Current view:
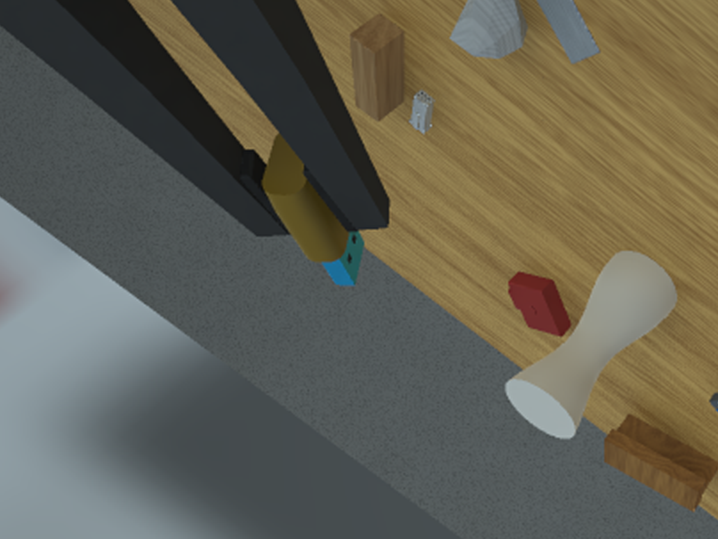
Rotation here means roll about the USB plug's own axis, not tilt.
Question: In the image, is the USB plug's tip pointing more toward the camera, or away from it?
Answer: away
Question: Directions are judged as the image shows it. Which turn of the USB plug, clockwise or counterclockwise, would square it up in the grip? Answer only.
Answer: counterclockwise
